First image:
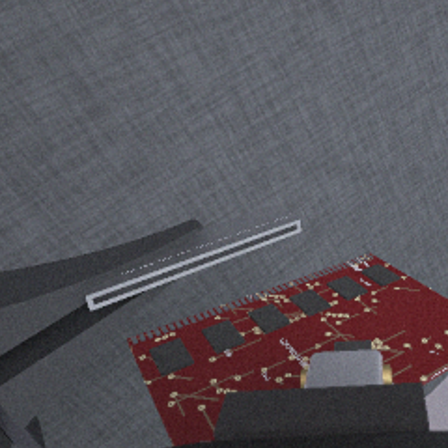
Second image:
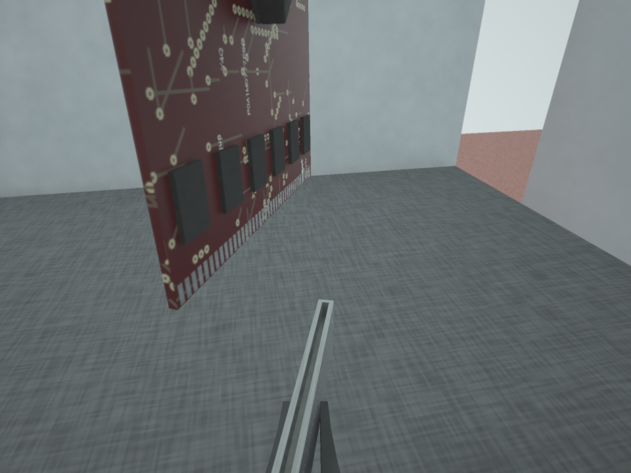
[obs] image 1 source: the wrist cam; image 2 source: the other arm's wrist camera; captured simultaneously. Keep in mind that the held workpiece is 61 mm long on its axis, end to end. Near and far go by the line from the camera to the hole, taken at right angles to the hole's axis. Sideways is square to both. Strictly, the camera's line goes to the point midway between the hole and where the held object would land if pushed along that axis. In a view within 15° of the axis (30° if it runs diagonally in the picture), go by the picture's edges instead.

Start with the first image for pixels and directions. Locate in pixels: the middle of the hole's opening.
(207, 259)

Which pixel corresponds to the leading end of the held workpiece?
(267, 291)

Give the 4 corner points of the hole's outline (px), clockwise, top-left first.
(95, 297), (295, 224), (296, 230), (97, 304)

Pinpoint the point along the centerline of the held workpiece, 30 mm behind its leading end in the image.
(316, 337)

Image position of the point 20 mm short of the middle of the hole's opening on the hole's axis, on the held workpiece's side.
(226, 279)

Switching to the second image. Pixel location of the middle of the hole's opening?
(307, 380)

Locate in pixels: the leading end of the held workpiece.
(267, 216)

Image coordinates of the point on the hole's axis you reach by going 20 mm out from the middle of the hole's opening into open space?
(305, 327)

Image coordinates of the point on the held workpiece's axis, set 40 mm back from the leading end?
(255, 42)

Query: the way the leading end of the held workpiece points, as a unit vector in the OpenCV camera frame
[0.01, 0.91, 0.42]

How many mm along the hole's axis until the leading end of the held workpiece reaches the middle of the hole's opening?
52.4 mm

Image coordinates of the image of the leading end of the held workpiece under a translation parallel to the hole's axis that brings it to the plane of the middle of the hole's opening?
(277, 370)

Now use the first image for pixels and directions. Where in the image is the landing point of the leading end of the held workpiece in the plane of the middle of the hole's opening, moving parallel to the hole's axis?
(209, 236)

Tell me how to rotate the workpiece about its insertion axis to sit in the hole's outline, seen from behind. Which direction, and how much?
Counterclockwise, 4 degrees

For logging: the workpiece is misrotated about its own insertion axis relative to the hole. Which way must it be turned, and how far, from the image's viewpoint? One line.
counterclockwise 4 degrees

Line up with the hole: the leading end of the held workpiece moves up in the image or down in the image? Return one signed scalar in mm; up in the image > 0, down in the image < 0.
-7.2

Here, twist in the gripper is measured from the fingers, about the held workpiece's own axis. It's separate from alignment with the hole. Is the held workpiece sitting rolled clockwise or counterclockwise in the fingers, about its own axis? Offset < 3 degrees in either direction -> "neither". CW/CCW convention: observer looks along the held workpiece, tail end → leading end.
Clockwise

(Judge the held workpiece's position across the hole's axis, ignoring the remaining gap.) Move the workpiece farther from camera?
Yes

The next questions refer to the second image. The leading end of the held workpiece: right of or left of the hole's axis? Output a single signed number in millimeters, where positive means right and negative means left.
-9.0

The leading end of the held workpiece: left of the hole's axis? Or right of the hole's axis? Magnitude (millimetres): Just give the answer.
Left, 9.0 mm
